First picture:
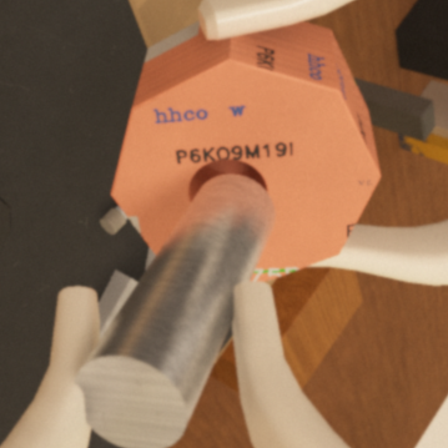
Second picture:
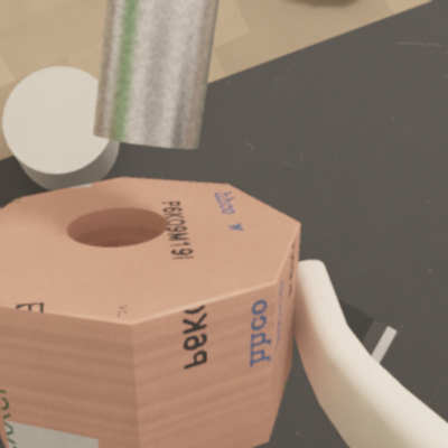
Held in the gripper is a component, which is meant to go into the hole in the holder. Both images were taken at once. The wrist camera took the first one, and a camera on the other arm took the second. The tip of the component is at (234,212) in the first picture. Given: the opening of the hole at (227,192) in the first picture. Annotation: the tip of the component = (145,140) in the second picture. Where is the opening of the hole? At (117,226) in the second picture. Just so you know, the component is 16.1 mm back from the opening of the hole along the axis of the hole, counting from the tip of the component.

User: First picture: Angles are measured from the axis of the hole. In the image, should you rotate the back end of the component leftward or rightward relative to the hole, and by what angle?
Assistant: Rightward, 12.2°
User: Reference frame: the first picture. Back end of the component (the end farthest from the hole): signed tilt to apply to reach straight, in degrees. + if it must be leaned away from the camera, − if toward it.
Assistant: 9.0°
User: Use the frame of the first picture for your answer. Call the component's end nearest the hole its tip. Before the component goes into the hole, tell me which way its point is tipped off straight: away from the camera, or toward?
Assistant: Away
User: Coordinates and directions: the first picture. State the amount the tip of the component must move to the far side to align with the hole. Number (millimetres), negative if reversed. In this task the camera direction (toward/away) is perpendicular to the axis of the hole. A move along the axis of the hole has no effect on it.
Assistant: 6
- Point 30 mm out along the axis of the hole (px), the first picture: (221,277)
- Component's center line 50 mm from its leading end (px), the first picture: (160,348)
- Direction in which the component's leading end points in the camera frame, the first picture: [0.31, -0.52, 0.80]
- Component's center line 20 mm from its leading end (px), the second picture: (161,12)
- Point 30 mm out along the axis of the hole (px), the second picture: (104,52)
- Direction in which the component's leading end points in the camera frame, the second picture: [-0.12, 0.95, 0.30]
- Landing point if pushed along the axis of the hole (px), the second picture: (149,229)
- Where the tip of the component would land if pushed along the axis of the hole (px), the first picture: (236,171)
